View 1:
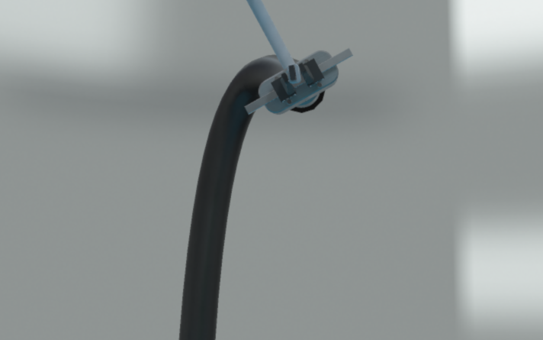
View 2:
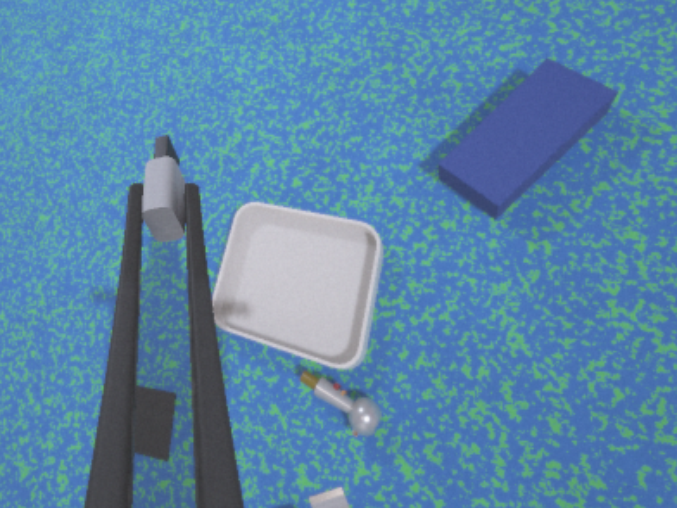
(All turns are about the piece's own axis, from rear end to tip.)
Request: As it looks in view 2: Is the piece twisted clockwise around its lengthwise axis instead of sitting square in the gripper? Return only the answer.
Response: no
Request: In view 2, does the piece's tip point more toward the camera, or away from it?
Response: away
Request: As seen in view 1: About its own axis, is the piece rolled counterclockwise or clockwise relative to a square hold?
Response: clockwise
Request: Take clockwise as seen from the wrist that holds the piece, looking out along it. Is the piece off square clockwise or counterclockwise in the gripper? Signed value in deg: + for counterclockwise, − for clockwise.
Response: +20
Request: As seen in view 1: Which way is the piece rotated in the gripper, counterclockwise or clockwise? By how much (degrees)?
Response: 20 degrees clockwise
